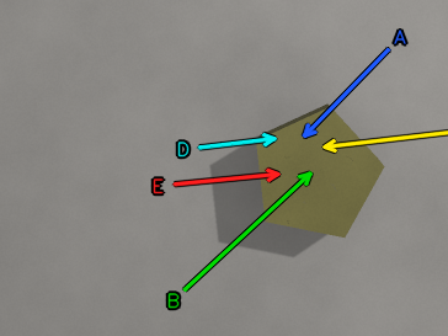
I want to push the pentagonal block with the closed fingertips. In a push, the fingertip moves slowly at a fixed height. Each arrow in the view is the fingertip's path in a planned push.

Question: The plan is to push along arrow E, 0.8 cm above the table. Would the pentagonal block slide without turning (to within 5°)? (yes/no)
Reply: yes
